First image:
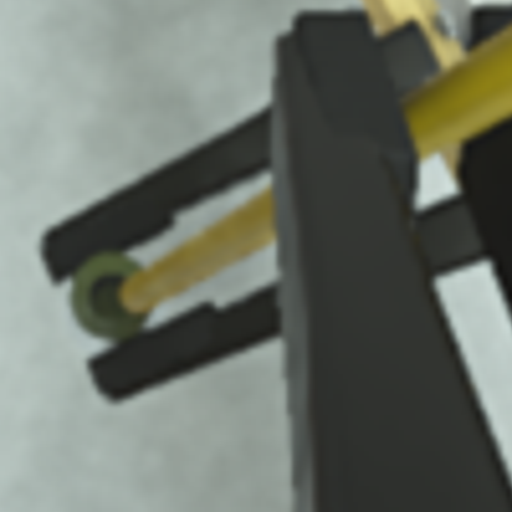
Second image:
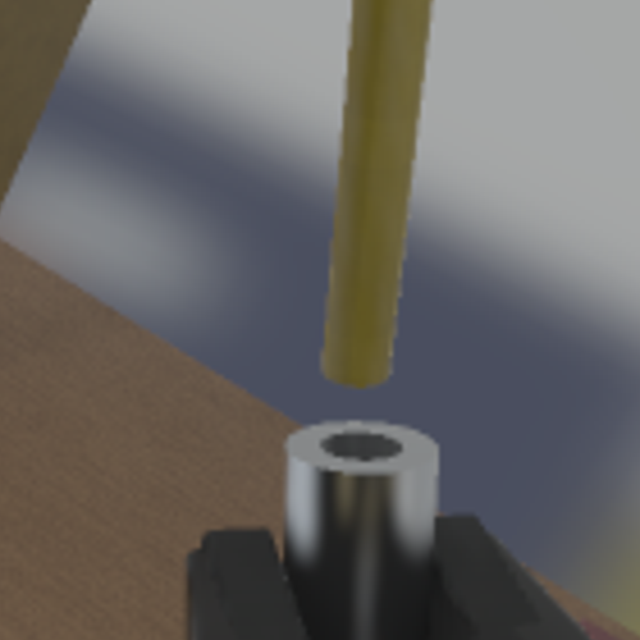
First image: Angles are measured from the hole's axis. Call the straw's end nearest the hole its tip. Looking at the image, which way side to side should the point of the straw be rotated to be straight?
Right

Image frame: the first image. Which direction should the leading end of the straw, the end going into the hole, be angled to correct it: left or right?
right

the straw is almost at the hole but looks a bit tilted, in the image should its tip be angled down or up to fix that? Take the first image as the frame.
its tip should be angled up.

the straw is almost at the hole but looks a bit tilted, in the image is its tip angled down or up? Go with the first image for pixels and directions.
its tip is angled down.

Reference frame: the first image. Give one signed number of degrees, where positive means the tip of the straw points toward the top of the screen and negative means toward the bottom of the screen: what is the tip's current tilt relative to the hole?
-6

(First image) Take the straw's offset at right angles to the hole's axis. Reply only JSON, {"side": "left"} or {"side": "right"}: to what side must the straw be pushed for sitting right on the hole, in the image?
{"side": "left"}
